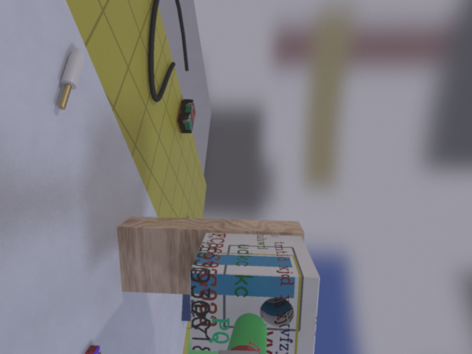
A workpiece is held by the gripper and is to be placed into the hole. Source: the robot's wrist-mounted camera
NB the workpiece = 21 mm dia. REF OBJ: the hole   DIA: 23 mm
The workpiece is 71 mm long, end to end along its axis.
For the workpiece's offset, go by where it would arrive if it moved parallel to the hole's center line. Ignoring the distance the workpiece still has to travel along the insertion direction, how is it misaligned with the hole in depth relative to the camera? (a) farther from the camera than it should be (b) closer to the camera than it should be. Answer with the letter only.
a
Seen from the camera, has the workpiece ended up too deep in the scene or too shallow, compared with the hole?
Too deep
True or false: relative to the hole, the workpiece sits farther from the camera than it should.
True
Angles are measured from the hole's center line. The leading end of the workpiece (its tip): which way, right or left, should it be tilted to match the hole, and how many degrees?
Left, 3°
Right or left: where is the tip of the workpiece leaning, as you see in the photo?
right
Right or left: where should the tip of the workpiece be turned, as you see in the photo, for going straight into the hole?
left
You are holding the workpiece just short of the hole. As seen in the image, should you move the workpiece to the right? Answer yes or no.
Yes
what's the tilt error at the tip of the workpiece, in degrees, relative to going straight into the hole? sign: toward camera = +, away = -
-15°
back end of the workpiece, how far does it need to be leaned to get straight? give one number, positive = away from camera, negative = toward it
+15°
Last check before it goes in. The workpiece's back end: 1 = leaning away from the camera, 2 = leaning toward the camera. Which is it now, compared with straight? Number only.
2
